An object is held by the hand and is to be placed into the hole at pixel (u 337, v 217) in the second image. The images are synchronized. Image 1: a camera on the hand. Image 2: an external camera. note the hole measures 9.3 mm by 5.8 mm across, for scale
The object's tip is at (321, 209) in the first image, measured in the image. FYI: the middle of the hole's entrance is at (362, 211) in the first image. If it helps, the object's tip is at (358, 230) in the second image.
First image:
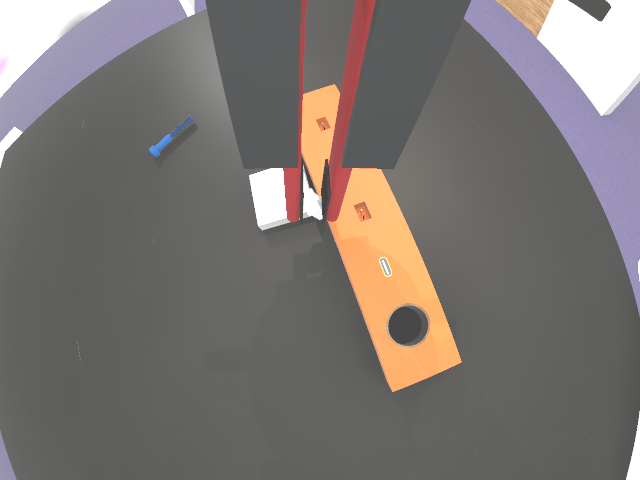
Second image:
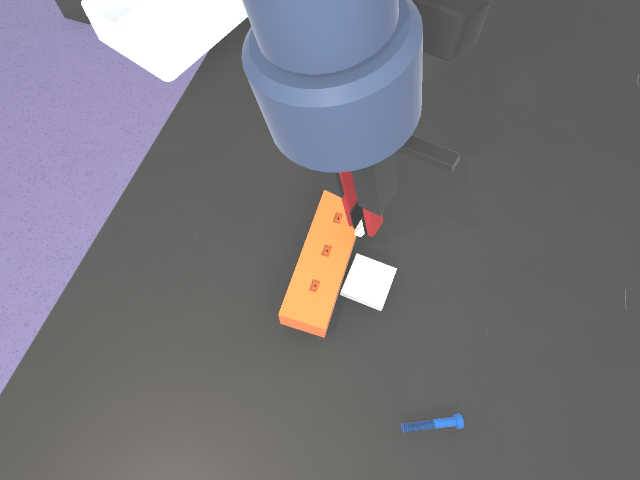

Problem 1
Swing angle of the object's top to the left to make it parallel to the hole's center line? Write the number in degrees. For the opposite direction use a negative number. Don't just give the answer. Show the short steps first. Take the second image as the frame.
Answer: Tip at (358, 230)
10 mm back along its center line: (363, 225)
If it were straight, that would be at (360, 224)
The difference has a component of 3.7 px to the right
At about 1.38 px/mm, that's 3.7 / 1.38 = 2.7 mm
Its top leans asin(2.7 / 10) = 16° that way, so its tip points to the left
=> +16
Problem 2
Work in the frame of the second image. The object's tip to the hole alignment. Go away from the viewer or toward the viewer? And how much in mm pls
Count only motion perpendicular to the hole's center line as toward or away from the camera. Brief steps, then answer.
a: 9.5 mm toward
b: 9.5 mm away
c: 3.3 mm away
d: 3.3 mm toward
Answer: The second image: tip at (358, 230), hole at (337, 217)
The first image: tip at (321, 209), hole at (362, 211)
Let g be the gap along the axis, d the offset away from the second image's camera, and s the offset to the right in the second image
s ≈ 17.1 mm
In the second image it looks -7.9 mm out along the axis: 0.47 g + 0.88 d - 0.05 s = -7.9
In the first image it looks 0.0 mm out along the axis: 0.36 g - 0.79 d - 0.5 s = 0.0
Solving: g = 2.8 mm, d = -9.5 mm
=> b
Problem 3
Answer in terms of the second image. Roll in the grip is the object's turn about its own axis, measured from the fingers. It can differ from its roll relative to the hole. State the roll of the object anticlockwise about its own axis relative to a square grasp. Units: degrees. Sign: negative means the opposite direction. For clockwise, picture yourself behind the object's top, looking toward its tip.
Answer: +22
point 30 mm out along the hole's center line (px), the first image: (363, 183)
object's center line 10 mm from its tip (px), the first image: (313, 204)
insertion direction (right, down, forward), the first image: [0.12, 0.27, 0.95]
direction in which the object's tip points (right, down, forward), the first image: [0.35, 0.14, 0.92]
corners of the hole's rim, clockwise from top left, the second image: (336, 211), (343, 213), (339, 224), (332, 222)
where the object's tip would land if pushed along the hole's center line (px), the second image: (358, 232)
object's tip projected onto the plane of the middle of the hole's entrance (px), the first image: (322, 211)
